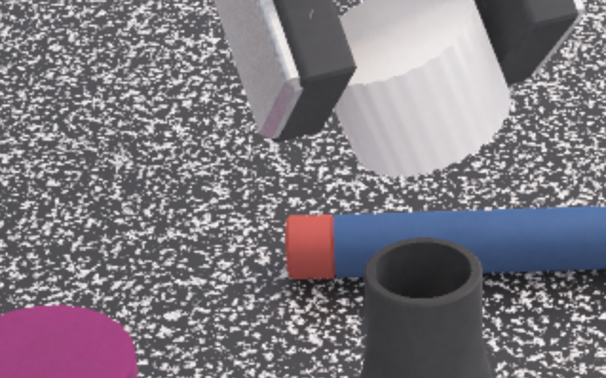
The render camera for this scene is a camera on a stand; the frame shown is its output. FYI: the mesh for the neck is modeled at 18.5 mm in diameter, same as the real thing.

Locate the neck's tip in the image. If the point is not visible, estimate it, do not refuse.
[422, 269]
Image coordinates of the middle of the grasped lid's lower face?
[432, 123]
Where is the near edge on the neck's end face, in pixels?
[423, 304]
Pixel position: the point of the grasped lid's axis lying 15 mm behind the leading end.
[395, 38]
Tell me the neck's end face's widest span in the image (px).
119 px
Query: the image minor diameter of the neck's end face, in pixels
68 px
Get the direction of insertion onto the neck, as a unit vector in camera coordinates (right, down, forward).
[0.02, 0.77, 0.63]
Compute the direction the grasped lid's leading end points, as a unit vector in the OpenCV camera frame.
[0.34, 0.70, 0.63]
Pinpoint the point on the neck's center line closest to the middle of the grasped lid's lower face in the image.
[418, 104]
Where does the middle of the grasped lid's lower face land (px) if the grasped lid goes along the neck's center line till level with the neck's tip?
[436, 290]
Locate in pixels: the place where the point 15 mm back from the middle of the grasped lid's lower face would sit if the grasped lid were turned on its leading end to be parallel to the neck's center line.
[430, 29]
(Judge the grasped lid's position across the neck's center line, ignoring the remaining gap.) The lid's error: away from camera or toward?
Toward the camera.
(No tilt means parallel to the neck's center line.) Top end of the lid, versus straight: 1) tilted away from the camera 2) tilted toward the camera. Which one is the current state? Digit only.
2
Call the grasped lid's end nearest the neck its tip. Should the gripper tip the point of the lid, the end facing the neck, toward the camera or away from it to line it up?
Toward the camera
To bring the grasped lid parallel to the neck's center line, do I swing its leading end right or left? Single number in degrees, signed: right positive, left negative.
-18.7
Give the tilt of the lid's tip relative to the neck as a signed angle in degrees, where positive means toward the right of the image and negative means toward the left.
+18.7°
